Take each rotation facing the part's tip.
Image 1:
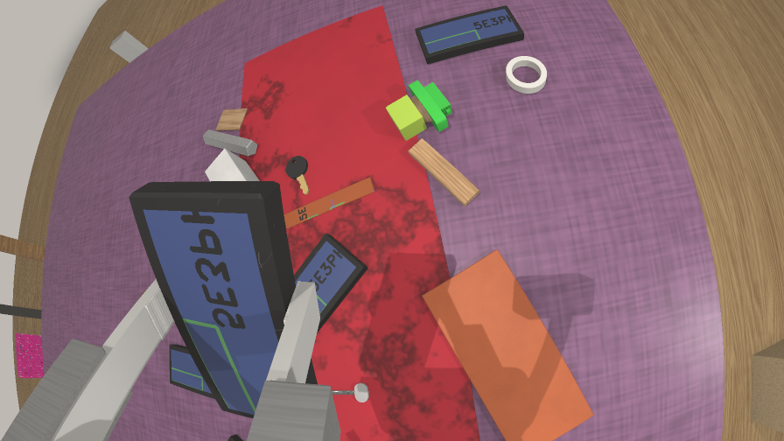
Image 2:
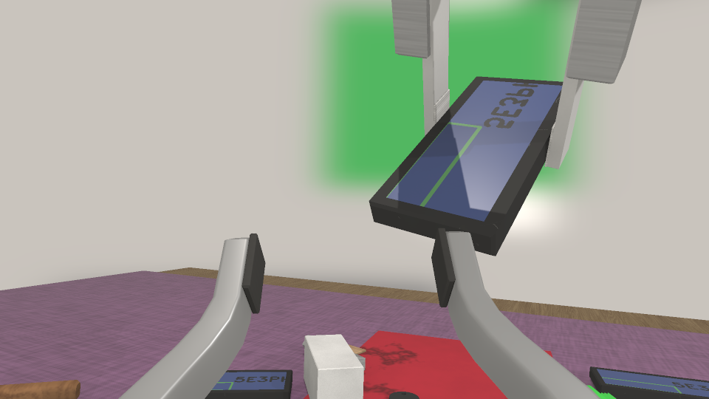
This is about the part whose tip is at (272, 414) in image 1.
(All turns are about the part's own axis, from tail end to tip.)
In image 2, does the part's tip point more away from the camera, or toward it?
Toward
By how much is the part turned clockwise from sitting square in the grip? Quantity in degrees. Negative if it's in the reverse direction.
-5
